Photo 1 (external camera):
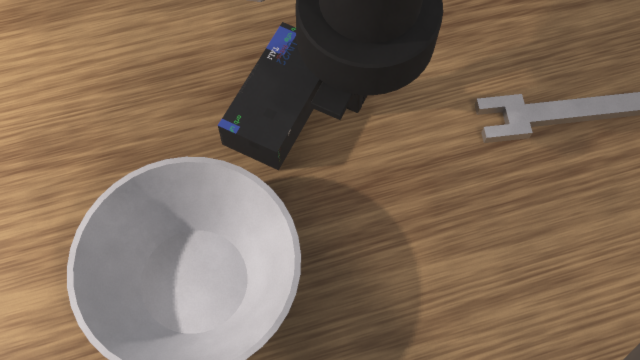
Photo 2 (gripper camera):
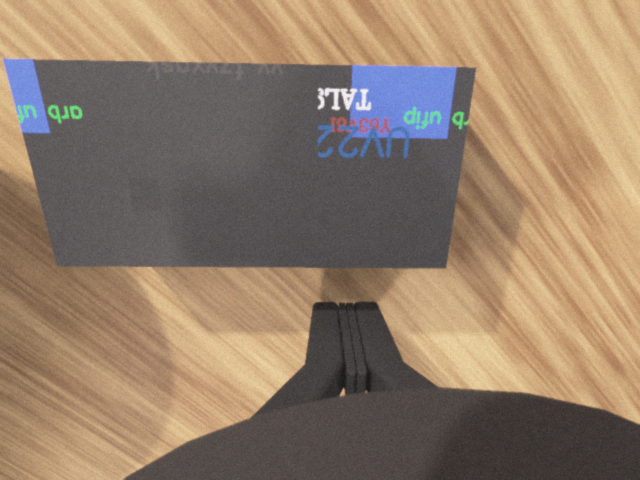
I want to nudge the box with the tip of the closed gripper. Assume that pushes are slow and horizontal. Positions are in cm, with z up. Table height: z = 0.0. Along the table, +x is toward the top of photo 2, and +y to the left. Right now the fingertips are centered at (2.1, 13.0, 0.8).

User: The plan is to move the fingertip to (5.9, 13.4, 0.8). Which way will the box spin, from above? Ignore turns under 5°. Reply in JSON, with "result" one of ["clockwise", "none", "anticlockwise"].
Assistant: {"result": "anticlockwise"}
